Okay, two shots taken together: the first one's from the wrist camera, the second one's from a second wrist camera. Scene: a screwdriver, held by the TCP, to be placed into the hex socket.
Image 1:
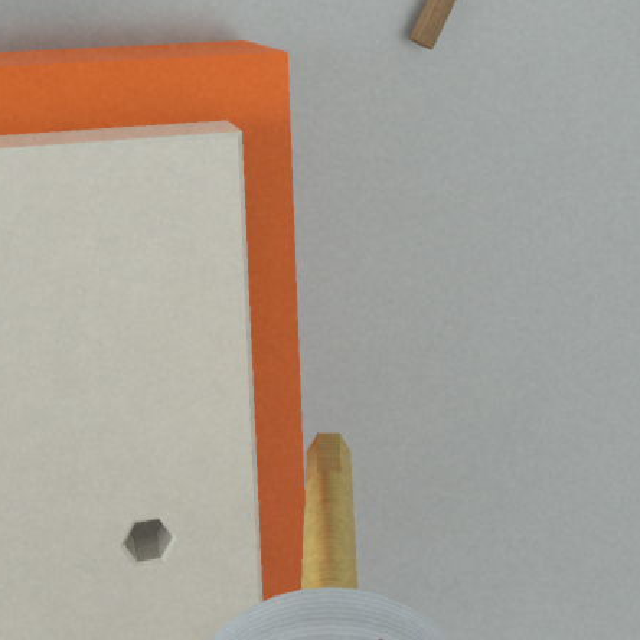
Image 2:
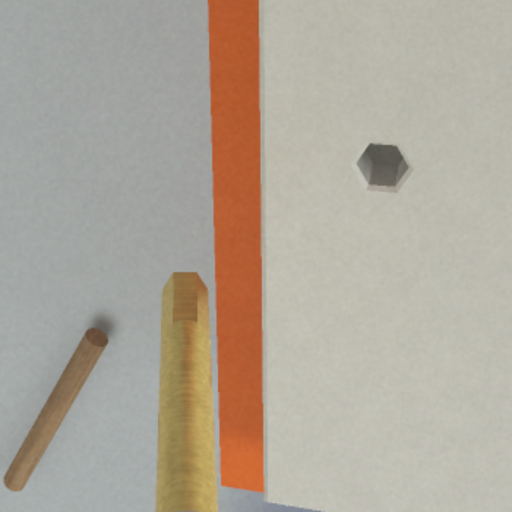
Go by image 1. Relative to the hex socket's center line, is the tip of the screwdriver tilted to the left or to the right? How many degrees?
Right, 14 degrees

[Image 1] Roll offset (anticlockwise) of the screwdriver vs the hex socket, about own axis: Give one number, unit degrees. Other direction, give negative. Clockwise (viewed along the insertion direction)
-2

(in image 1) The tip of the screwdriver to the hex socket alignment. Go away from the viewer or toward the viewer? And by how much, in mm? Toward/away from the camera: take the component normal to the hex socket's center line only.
Away, 6.0 mm

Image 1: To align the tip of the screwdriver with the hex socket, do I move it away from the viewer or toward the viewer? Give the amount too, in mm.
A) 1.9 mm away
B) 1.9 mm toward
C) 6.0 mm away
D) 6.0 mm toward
C
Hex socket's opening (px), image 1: [148, 542]
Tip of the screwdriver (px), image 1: [328, 450]
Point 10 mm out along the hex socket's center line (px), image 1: [157, 589]
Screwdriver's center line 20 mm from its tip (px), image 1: [329, 544]
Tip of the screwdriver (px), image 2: [185, 287]
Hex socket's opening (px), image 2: [382, 167]
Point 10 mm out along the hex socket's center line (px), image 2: [373, 209]
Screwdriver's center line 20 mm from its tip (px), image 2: [185, 405]
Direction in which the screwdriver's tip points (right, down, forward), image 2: [0.00, -0.33, 0.94]
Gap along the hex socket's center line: 8.7 mm
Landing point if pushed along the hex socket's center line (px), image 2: [203, 248]
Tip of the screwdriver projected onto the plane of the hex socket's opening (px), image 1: [310, 419]
